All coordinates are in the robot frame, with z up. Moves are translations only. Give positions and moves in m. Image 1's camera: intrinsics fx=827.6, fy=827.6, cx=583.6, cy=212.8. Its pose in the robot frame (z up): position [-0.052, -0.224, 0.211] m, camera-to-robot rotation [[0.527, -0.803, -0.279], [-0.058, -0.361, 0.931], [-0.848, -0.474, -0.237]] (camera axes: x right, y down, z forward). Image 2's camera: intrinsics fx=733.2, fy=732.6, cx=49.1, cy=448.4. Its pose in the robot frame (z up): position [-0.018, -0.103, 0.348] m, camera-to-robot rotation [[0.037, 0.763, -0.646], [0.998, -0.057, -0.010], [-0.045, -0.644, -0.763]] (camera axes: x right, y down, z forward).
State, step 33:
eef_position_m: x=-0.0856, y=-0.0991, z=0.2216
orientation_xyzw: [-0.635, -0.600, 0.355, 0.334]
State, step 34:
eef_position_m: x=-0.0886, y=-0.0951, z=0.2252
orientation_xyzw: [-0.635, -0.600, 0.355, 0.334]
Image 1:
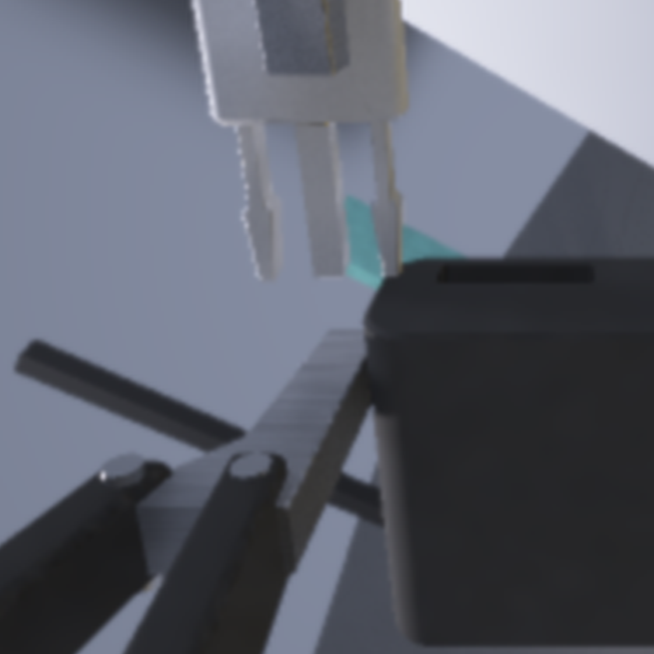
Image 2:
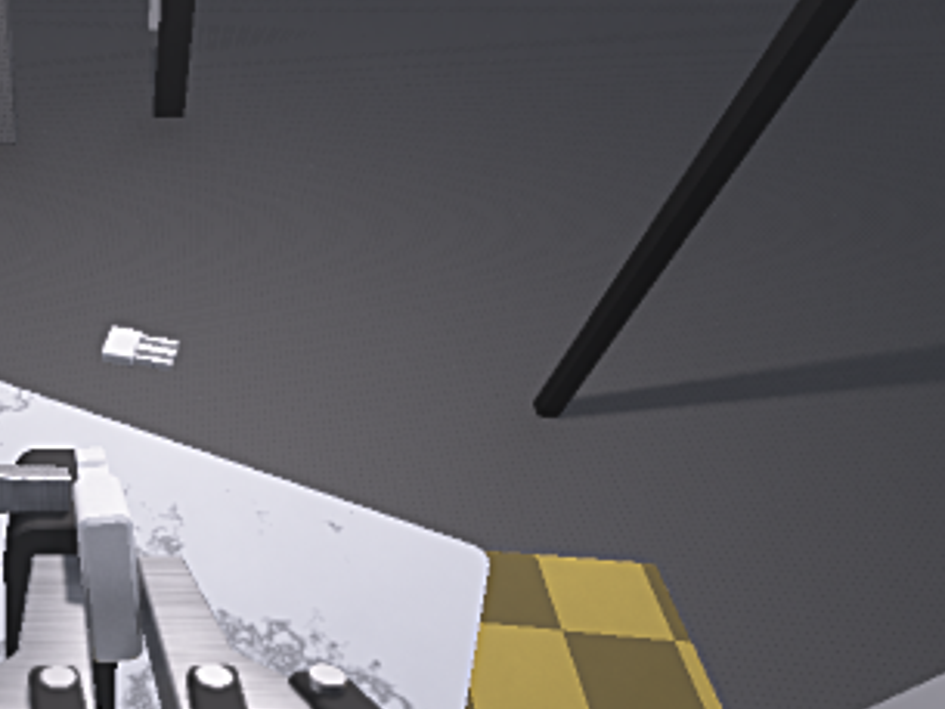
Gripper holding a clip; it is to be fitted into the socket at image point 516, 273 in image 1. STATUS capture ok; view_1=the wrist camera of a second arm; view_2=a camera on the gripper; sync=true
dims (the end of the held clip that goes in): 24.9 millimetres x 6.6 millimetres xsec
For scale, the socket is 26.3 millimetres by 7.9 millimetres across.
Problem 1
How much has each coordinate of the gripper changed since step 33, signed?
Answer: x=-0.0030, y=0.0040, z=0.0036
